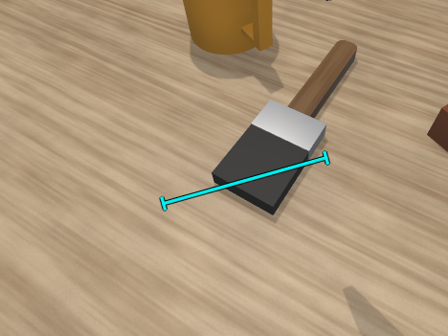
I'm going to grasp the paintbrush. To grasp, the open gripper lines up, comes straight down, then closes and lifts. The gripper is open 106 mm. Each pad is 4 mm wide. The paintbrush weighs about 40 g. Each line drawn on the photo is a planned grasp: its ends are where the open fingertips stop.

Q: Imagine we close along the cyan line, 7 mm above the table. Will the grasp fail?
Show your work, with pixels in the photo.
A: Open fingertips: (163, 203) and (326, 157)
Way in: clear.
The fingers overlap it by 5 mm from their tips.
They meet a corner or a slope.
That's too steep for friction to hold.
Answer: Yes.
